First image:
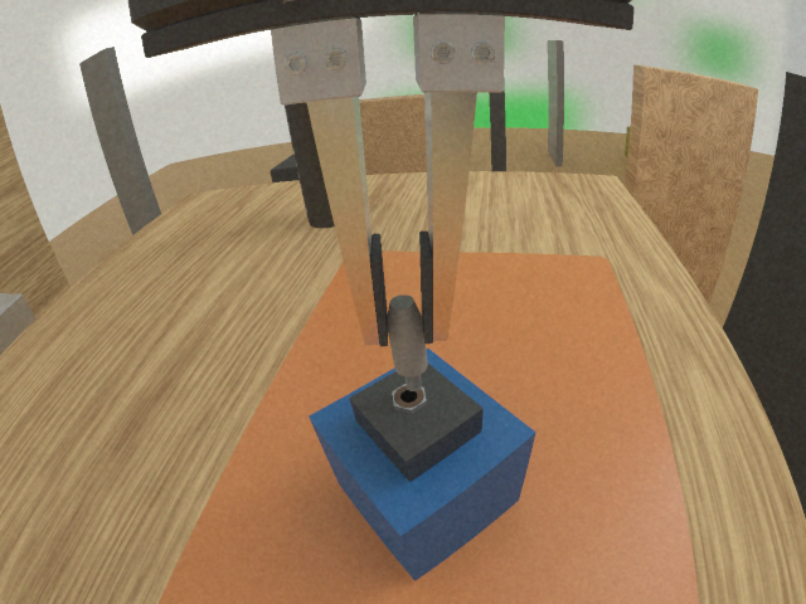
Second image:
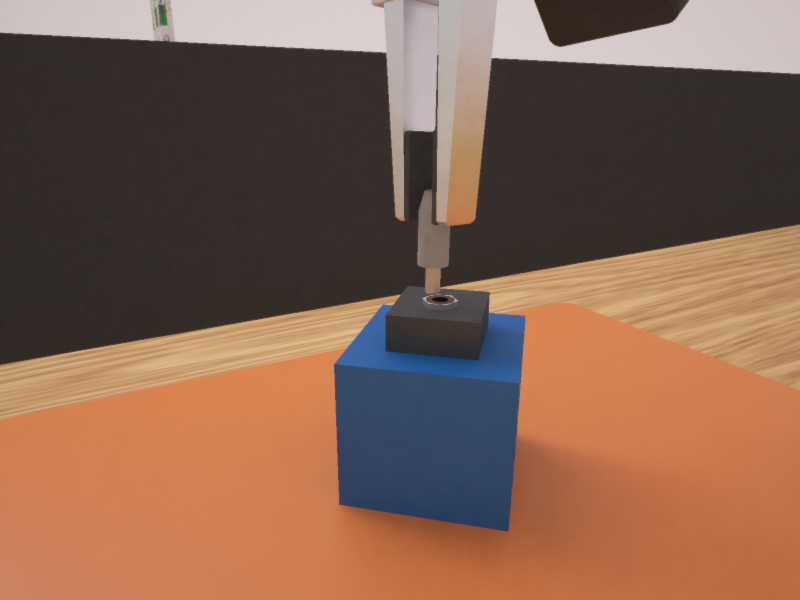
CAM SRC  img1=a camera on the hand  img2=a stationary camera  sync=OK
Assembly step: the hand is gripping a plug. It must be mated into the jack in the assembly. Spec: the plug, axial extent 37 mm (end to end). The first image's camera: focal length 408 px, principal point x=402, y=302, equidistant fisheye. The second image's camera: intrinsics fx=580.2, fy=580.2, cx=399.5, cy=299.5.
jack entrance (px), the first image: x=409, y=396
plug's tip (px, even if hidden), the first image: x=414, y=387
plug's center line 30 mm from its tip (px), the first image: x=404, y=320
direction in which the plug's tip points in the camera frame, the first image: [0.12, 0.81, 0.58]
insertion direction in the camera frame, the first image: [0.10, 0.81, 0.58]
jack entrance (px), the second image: x=440, y=299
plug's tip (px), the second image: x=432, y=293
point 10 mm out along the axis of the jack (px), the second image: x=440, y=273
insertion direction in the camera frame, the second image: [0.00, 0.95, 0.32]
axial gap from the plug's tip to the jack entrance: 2.3 mm
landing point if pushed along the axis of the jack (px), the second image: x=432, y=299
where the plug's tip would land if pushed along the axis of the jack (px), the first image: x=414, y=391

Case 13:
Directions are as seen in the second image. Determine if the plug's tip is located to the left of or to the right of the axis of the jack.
left

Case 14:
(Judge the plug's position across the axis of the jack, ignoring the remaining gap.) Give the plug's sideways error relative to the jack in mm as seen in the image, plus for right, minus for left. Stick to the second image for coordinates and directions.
-3.0 mm

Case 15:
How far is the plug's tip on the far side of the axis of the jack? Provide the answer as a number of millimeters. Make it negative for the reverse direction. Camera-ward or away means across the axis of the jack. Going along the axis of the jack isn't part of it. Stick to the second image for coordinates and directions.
0.1

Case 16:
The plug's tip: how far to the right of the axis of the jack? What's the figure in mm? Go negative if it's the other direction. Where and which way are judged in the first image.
2.3

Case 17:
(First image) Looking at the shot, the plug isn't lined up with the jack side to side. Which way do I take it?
Left
